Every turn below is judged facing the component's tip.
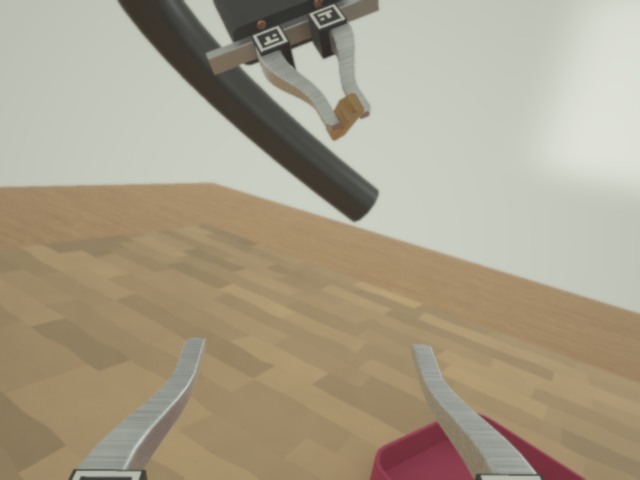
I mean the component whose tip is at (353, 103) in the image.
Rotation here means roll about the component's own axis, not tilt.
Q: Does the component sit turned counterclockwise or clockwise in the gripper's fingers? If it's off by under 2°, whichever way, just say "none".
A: Counterclockwise
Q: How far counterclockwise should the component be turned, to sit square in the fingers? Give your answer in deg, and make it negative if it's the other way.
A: -8
